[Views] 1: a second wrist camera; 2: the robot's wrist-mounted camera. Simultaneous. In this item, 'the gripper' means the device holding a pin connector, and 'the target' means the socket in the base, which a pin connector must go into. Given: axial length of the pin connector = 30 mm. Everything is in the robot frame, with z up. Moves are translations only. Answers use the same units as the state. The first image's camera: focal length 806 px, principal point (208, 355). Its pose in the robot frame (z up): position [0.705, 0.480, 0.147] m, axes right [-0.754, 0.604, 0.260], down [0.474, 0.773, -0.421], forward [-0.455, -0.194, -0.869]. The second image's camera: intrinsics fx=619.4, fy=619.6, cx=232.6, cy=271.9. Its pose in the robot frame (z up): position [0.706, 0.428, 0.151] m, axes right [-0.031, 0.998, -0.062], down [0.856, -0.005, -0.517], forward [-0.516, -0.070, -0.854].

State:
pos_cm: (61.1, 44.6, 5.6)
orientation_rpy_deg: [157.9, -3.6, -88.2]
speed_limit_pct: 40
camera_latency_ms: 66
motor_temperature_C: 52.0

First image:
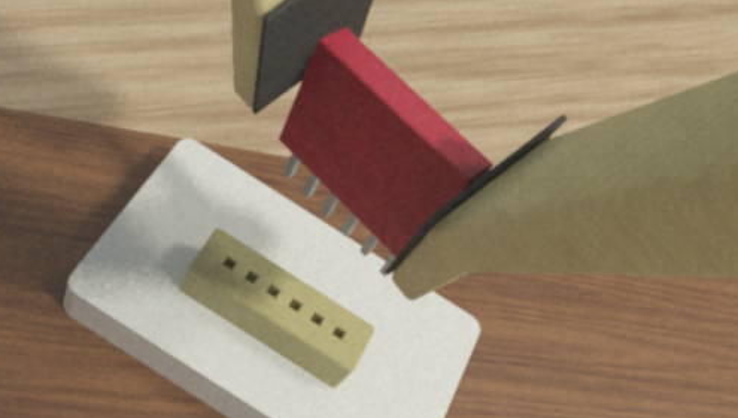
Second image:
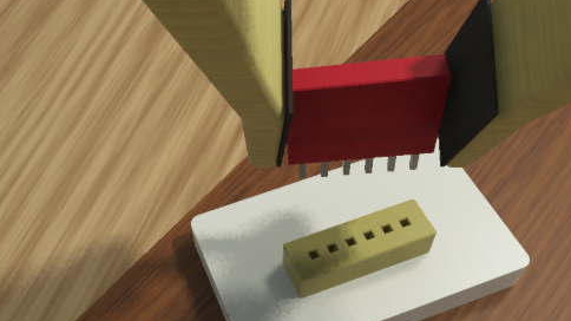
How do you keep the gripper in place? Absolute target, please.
(61.1, 44.6, 5.6)
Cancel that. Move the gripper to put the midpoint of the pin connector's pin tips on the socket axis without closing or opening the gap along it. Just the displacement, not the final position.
(0.6, 0.2, 0.0)
